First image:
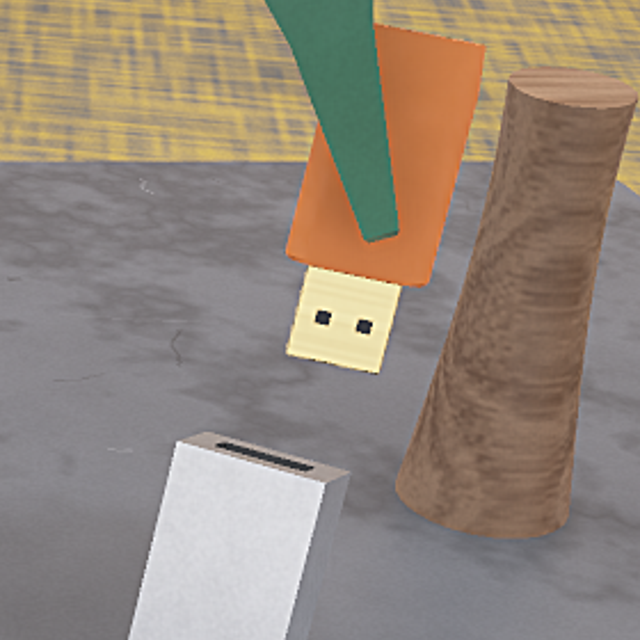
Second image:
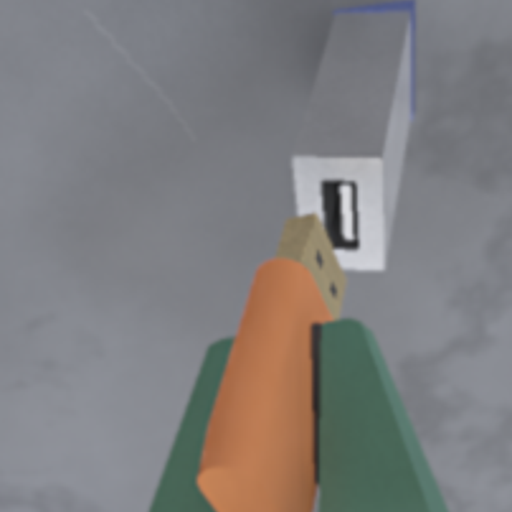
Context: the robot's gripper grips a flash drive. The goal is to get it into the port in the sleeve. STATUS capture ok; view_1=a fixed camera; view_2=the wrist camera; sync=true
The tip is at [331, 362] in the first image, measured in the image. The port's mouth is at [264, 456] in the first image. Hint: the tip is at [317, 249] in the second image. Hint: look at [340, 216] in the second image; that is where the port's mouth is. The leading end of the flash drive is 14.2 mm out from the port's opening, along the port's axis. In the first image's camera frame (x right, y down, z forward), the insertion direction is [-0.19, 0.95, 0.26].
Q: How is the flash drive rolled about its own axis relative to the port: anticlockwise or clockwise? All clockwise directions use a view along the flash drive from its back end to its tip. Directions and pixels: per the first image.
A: anticlockwise
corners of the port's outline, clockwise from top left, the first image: [212, 445], [224, 441], [316, 467], [305, 472]
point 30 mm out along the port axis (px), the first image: [321, 233]
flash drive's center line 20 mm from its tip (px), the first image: [371, 211]
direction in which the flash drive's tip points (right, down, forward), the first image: [-0.19, 0.95, 0.26]
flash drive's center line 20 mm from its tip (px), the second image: [290, 357]
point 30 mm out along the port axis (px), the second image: [306, 363]
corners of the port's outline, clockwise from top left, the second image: [319, 179], [356, 180], [359, 250], [325, 249]
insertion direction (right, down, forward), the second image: [0.19, -0.75, 0.64]
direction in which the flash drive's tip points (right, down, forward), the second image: [0.19, -0.75, 0.64]
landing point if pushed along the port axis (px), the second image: [333, 186]
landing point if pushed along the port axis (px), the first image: [304, 466]
